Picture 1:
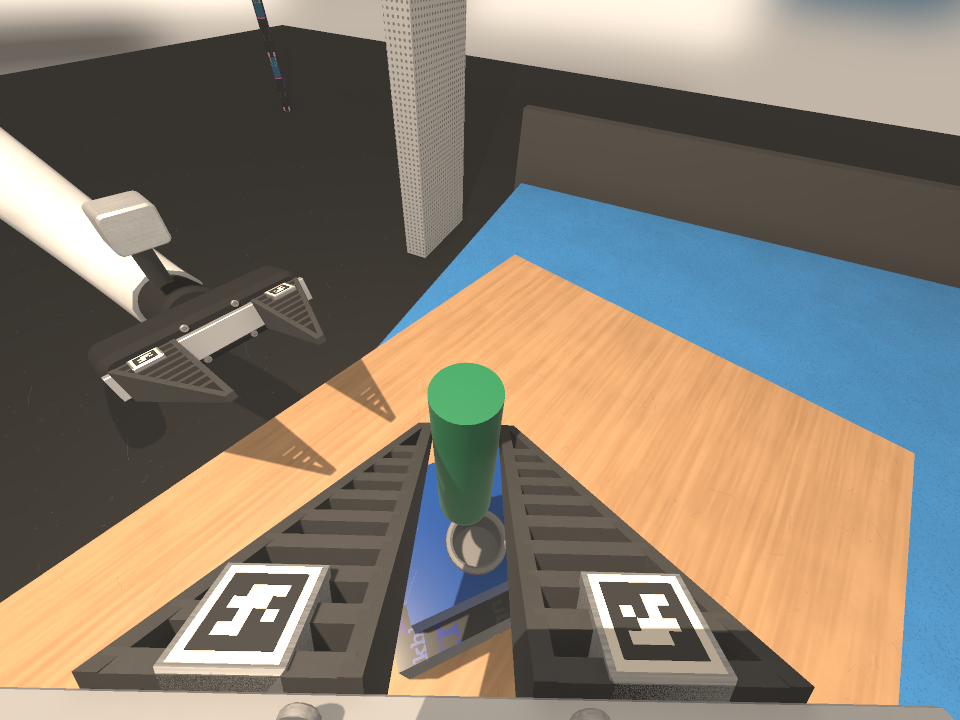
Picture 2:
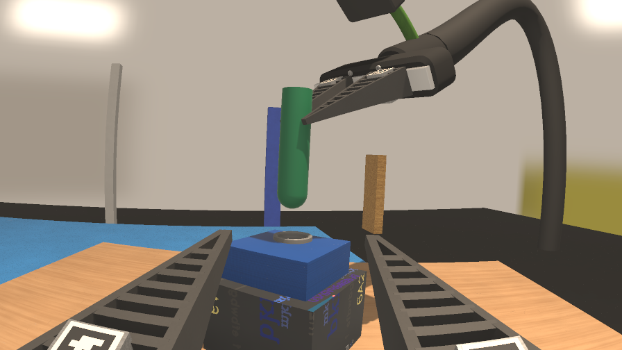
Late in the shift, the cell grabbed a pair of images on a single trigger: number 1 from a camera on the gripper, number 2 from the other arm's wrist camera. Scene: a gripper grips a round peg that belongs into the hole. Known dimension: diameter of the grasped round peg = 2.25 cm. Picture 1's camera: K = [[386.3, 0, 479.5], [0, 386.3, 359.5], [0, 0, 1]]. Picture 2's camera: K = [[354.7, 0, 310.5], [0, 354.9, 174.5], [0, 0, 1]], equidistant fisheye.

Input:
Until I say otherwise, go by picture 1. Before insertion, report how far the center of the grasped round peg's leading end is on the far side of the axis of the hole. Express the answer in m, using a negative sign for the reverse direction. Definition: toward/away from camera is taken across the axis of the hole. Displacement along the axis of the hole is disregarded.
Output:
0.0063

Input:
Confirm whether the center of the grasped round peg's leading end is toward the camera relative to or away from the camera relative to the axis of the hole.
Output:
away

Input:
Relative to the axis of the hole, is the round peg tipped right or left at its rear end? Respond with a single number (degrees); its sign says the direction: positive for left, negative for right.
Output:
1.0

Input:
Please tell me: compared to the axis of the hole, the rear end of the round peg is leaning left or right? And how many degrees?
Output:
1.0 degrees left
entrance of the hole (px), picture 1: (477, 538)
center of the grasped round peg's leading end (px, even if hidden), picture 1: (464, 507)
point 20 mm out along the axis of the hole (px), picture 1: (479, 524)
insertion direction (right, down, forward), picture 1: [-0.05, 0.66, 0.75]
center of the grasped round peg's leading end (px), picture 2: (291, 208)
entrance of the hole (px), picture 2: (292, 235)
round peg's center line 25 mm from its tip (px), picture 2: (293, 174)
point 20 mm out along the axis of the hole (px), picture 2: (293, 209)
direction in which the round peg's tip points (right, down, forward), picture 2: [-0.05, 1.00, 0.06]
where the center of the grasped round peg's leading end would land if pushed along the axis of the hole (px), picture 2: (290, 237)
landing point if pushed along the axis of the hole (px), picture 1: (463, 524)

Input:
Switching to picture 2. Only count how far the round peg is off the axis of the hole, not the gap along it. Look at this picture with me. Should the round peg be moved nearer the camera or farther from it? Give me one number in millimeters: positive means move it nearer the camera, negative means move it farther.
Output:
-9.4 mm
